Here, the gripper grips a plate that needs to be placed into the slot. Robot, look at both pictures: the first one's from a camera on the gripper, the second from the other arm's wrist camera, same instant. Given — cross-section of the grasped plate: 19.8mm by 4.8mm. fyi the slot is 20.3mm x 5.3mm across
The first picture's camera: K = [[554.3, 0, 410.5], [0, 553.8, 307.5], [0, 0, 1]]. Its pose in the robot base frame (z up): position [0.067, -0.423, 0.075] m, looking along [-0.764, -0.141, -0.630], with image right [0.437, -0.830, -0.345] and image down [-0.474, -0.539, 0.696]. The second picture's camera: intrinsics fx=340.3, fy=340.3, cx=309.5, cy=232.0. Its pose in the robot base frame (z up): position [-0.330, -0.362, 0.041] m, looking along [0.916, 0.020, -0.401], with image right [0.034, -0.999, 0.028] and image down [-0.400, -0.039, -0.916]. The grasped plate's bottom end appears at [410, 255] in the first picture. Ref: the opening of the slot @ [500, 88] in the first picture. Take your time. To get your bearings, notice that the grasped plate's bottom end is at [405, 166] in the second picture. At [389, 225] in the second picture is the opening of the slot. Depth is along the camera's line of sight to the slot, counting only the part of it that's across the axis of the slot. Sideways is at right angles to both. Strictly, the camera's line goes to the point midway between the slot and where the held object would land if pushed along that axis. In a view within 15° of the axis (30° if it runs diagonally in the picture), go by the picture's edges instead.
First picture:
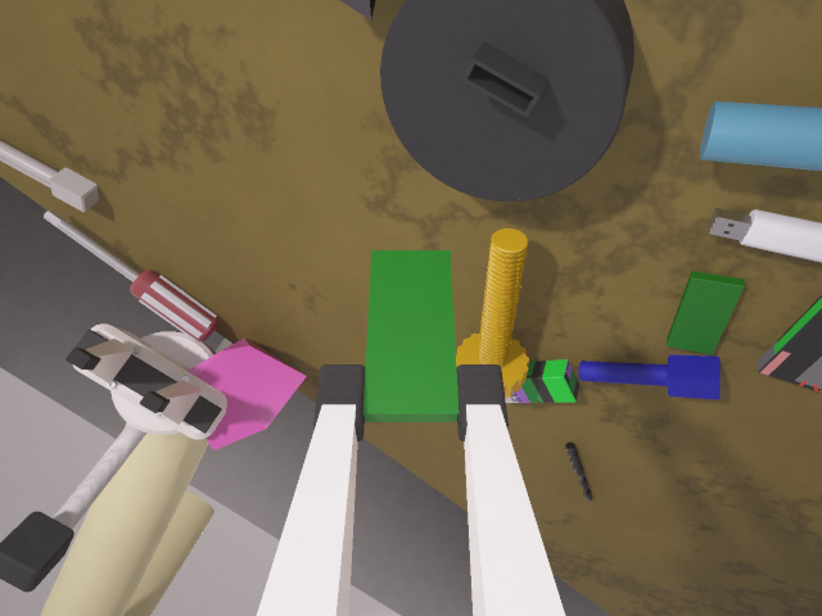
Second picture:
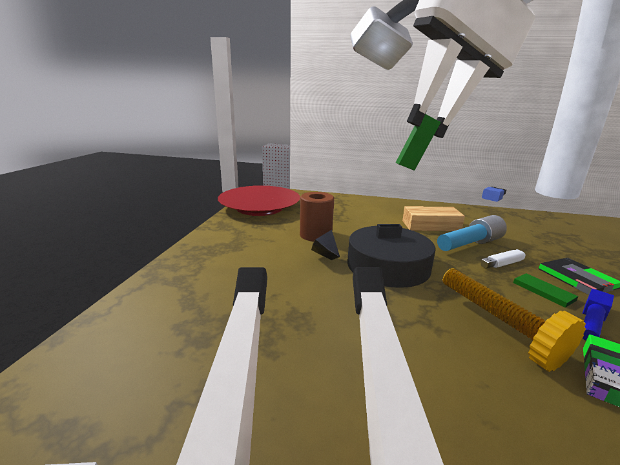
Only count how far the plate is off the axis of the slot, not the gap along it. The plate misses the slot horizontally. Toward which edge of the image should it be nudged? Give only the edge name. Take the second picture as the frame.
left

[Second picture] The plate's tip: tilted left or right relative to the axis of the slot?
Left

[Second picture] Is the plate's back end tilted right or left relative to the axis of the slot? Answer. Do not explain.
Right

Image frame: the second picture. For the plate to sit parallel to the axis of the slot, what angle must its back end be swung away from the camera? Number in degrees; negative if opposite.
-8

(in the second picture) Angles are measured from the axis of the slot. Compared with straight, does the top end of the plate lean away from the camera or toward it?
away

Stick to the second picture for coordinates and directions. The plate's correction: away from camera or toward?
Away from the camera.

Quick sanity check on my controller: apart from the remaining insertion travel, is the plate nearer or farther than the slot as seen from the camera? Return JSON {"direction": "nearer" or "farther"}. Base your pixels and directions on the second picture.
{"direction": "nearer"}

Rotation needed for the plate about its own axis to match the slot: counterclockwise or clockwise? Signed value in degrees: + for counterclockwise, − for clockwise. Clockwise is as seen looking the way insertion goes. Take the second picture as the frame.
-19
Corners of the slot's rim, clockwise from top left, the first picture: [474, 63], [534, 97], [525, 112], [467, 79]
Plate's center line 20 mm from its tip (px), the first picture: [410, 321]
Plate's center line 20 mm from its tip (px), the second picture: [416, 145]
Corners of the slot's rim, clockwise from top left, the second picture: [378, 224], [398, 224], [400, 226], [380, 226]
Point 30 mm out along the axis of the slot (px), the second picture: [393, 196]
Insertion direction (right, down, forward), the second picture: [-0.03, 0.92, 0.40]
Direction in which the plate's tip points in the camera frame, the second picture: [-0.39, 0.85, 0.34]
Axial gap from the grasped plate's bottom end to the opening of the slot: 6.23 cm
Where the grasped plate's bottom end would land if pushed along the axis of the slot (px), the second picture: [395, 232]
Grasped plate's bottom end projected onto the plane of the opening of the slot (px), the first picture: [477, 133]
